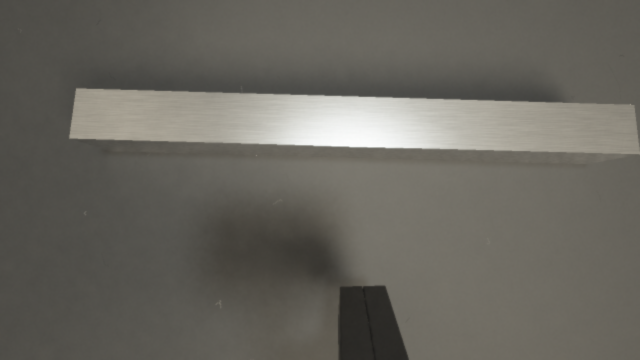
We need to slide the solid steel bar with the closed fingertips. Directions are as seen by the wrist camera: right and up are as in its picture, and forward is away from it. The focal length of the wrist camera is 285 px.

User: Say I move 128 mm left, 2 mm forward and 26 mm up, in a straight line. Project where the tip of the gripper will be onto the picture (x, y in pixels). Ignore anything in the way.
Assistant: (39, 237)

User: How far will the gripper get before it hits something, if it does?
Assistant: All the way
